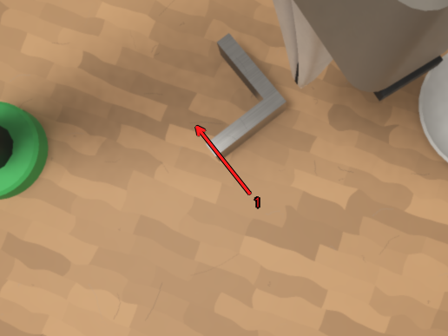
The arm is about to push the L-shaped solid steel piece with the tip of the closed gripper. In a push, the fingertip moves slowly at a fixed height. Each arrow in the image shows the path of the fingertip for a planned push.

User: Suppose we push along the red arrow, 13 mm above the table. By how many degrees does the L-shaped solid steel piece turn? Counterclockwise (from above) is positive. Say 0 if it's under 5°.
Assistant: -33
